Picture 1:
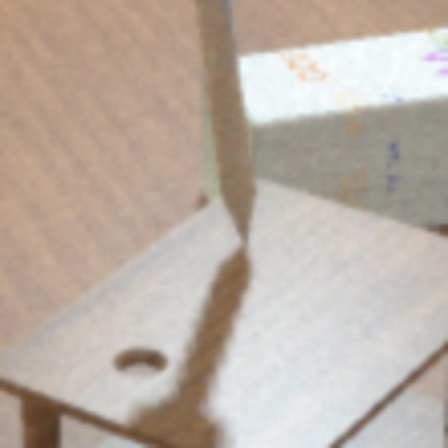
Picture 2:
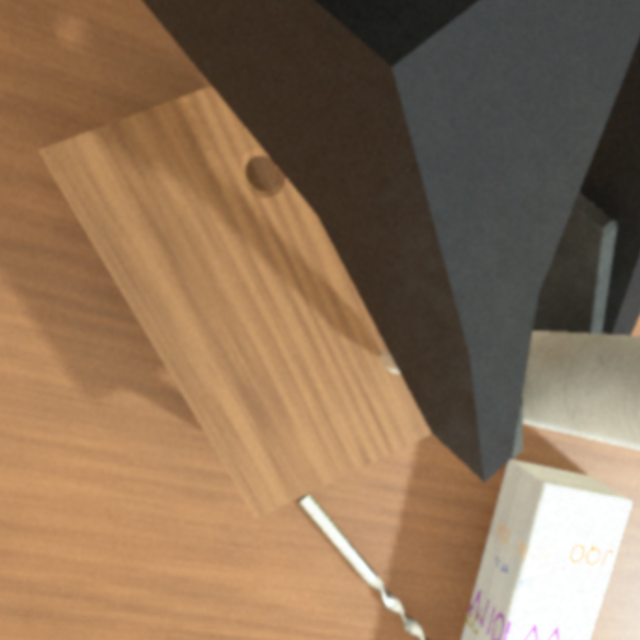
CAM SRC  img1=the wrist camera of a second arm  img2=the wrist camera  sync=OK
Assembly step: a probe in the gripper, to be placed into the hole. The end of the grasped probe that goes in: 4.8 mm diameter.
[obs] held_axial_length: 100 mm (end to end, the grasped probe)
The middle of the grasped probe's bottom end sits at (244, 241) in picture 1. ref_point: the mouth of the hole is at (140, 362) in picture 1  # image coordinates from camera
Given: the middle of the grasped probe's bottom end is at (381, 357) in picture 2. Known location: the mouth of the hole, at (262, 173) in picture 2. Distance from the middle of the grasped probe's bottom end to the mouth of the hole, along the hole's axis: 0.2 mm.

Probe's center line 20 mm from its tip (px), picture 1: (227, 108)
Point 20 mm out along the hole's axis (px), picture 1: (142, 224)
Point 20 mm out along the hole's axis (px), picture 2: (278, 168)
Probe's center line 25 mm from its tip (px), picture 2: (435, 364)
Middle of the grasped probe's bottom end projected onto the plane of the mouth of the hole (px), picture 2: (381, 356)
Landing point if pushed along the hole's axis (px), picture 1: (244, 243)
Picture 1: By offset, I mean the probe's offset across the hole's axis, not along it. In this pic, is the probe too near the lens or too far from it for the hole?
Too far
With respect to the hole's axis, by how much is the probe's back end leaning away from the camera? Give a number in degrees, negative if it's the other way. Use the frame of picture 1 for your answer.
3
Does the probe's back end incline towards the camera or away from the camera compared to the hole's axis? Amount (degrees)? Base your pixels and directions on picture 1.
3° away
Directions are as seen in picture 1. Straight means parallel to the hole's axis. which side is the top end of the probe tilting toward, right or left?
left
